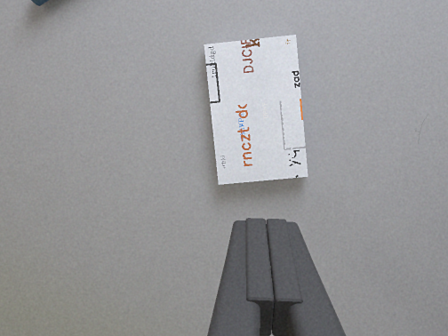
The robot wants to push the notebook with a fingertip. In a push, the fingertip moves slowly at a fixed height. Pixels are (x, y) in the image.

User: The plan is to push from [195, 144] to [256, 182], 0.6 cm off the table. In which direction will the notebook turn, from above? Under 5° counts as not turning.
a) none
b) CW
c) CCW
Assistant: c
